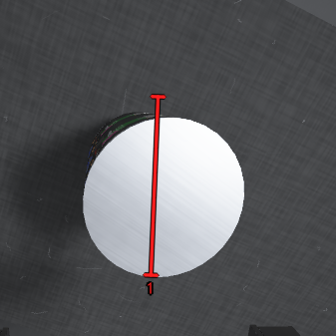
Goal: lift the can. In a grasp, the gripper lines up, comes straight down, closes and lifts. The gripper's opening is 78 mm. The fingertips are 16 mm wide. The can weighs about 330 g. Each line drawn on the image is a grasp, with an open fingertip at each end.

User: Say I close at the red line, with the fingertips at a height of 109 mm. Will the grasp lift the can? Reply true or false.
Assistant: true
